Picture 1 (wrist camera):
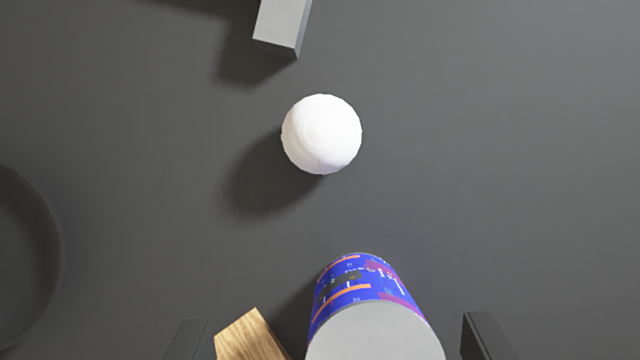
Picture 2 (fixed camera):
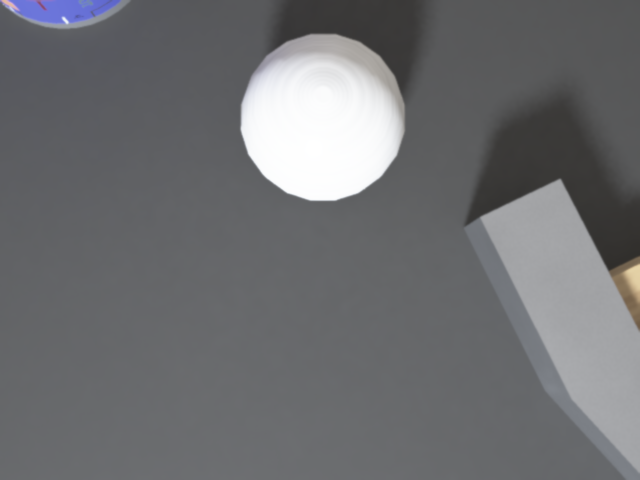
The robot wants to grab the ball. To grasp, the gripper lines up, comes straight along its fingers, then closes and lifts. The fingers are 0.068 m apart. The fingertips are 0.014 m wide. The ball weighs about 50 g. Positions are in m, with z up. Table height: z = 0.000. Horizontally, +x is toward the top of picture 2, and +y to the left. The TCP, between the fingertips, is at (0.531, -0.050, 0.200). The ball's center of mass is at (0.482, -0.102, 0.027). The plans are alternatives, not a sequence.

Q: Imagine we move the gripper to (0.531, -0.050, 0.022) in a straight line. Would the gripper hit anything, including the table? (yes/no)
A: yes

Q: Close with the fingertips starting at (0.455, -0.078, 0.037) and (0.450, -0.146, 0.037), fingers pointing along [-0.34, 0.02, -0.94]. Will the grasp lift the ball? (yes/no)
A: no

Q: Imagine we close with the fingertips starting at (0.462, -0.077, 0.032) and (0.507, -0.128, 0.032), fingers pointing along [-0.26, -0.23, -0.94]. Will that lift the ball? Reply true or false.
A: true

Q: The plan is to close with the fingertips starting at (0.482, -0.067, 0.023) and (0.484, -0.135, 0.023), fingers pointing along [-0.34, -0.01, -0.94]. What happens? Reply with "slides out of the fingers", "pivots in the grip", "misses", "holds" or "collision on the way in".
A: holds

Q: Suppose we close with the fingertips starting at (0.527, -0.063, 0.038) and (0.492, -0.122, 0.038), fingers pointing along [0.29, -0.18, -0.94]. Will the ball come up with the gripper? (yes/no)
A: no

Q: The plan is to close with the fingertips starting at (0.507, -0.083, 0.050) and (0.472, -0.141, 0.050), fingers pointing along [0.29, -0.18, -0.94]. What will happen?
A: It slips out of the fingers as they lift.

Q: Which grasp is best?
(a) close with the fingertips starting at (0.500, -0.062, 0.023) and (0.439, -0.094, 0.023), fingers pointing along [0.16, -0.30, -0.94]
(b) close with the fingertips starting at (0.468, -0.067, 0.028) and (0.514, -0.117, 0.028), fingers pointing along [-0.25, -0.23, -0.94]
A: (b)

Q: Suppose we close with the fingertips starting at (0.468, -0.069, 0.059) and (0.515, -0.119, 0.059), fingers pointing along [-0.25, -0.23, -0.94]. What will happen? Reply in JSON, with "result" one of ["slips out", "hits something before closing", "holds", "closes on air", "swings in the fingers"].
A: {"result": "closes on air"}

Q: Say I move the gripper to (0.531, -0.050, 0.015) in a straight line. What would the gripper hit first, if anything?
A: The can

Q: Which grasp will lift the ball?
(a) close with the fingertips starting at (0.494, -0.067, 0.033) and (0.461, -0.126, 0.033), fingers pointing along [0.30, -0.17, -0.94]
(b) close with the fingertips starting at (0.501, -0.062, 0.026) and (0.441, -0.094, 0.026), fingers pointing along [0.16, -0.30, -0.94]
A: (a)

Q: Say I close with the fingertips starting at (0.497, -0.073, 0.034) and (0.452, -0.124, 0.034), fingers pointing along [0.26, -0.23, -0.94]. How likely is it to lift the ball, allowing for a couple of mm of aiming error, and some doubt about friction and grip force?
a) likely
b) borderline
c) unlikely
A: b
